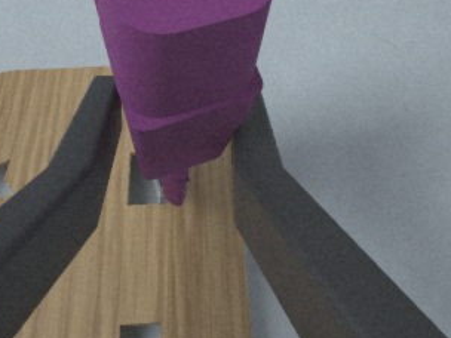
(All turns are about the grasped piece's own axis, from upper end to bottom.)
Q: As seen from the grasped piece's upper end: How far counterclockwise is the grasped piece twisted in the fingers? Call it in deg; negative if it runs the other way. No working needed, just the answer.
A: 20

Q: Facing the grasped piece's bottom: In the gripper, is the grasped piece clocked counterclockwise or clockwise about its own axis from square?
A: clockwise
